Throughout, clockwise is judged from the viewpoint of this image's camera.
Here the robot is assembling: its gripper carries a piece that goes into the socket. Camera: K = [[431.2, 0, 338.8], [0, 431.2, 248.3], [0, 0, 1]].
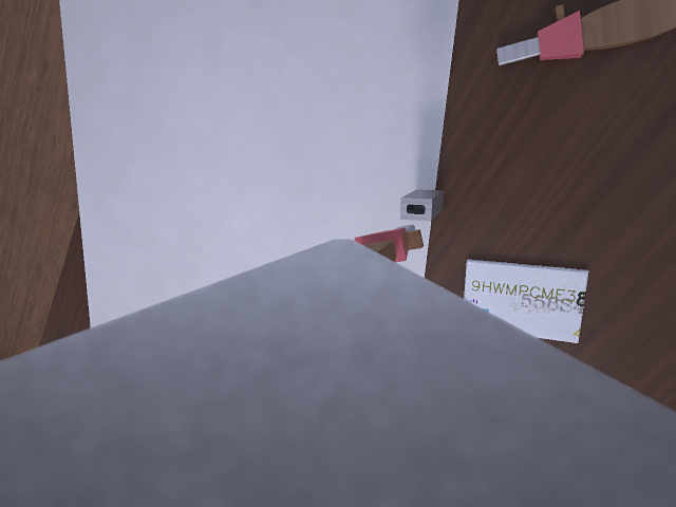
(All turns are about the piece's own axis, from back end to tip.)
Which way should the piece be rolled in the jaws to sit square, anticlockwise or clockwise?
Clockwise
